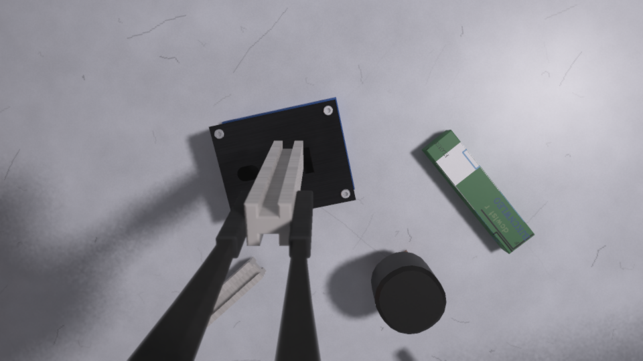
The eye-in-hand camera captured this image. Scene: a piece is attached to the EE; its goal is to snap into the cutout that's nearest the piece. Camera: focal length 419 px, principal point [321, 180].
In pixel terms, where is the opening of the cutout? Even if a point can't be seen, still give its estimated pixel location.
[298, 162]
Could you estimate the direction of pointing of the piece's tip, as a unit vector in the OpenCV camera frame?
[0.00, -0.32, 0.95]
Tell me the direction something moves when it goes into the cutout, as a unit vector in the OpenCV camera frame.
[0.02, -0.19, 0.98]
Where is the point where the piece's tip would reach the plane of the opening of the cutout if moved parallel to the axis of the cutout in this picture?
[294, 146]
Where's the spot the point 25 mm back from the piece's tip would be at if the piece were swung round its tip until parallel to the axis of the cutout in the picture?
[283, 160]
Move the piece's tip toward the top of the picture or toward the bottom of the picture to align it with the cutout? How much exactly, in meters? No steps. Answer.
down, 0.010 m
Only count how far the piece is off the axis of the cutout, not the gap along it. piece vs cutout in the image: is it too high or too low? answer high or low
high
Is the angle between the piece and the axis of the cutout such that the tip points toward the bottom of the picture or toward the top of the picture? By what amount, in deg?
up, 8 degrees
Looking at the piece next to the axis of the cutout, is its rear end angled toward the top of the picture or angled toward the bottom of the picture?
down
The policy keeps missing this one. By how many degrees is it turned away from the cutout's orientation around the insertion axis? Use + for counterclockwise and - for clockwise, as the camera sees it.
-12°
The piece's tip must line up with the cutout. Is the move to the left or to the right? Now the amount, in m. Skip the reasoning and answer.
right, 0.002 m
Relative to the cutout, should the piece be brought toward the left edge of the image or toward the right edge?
It should be brought toward the right edge.
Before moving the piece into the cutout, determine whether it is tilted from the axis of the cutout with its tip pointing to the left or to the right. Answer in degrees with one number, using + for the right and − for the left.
-1
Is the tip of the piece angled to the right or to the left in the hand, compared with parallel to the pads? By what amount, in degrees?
0 degrees
